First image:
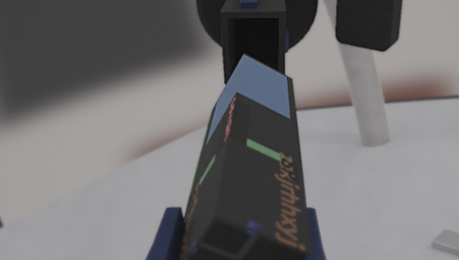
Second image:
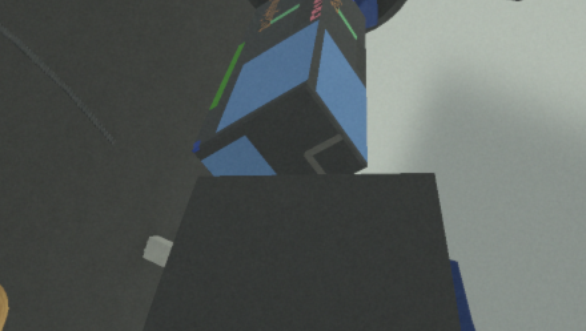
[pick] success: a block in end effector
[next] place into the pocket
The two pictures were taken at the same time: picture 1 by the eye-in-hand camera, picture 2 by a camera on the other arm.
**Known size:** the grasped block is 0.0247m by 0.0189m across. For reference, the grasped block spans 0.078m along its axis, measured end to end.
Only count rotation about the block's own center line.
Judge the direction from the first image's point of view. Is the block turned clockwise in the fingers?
Yes

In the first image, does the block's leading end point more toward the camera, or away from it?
Away

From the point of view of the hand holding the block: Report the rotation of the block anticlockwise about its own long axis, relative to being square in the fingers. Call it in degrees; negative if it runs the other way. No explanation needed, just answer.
-30

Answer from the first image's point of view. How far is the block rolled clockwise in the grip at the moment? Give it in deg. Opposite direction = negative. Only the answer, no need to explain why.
30

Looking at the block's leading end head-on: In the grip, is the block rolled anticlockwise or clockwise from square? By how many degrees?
30° anticlockwise

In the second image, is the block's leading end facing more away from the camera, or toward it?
Toward
